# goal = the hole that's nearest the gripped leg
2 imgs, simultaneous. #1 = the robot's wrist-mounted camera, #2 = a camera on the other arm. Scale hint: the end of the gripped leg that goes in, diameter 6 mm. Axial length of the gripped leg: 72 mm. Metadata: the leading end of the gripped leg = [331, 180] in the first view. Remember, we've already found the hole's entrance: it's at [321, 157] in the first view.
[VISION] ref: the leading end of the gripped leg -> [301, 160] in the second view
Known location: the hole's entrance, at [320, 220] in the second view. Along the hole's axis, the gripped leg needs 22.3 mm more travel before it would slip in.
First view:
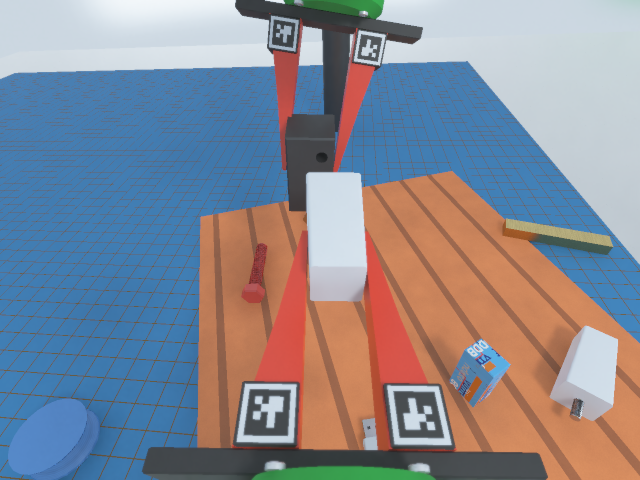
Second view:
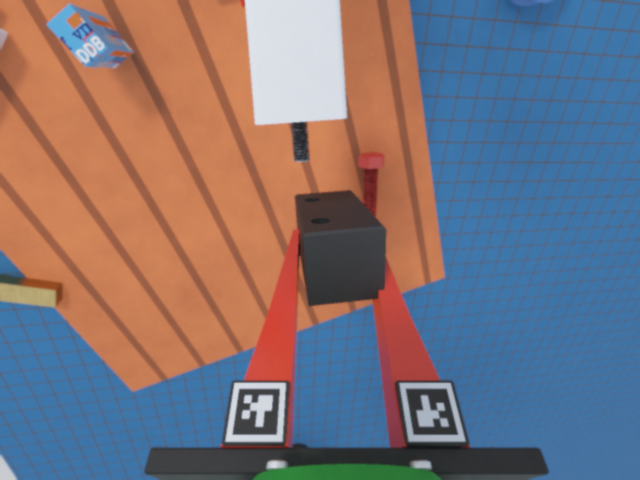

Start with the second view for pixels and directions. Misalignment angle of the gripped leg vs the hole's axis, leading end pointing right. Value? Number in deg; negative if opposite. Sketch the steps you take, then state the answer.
Leading end at [301, 160]
30 mm back along its center line: [294, 58]
If it were straight, that would be at [294, 59]
The difference has a component of 0.1 px left
At about 3.33 px/mm, that's 0.1 / 3.33 = 0.0 mm
Its rear end leans asin(0.0 / 30) = 0° that way
=> 0
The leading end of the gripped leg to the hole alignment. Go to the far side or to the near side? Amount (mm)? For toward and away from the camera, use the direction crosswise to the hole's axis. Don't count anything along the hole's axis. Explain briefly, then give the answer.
The second view: leading end at [301, 160], hole at [320, 220]
The first view: leading end at [331, 180], hole at [321, 157]
Let g be the gap along the axis, d the offset away from the second view's camera, and s the offset to the right in the second view
s ≈ -5.3 mm
In the second view it looks 20.7 mm out along the axis: 0.95 g + 0.32 d + 0.01 s = 20.7
In the first view it looks 11.9 mm out along the axis: 0.55 g + 0.83 d - 0.09 s = 11.9
Solving: g = 22.2 mm, d = -0.9 mm
=> 0.9 mm to the far side
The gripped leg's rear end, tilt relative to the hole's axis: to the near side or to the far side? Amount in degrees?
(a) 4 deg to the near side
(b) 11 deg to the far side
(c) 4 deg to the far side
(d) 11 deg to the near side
a
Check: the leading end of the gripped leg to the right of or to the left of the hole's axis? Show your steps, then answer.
Leading end at [301, 160], hole at [320, 220]
Gap along the axis ≈ 22.3 mm
Pushed straight in, it lands at [306, 222]
Its miss has a component of 14.5 px left
Scale that way ≈ 2.73 px/mm
Offset = 14.5 / 2.73 = 5.3 mm
=> left
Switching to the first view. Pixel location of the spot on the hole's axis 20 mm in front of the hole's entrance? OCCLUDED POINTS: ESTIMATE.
[321, 178]
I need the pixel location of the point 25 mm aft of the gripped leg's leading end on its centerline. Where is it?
[333, 208]
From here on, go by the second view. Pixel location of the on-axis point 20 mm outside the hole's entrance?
[317, 165]
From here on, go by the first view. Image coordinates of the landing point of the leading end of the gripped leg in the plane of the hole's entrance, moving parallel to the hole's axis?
[330, 156]
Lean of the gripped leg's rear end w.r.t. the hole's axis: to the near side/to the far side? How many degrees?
4 deg to the near side
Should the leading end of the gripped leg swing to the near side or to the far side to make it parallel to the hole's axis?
near side
